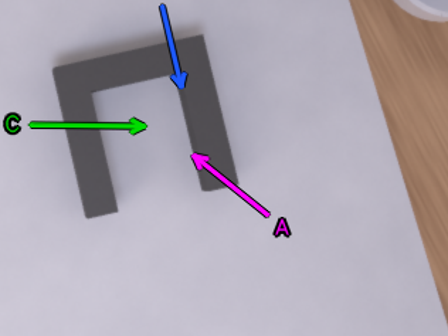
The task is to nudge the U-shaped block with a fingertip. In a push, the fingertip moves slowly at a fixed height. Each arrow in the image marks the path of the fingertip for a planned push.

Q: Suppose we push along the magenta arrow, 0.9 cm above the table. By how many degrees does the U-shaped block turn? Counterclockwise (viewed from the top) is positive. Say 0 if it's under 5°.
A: 0
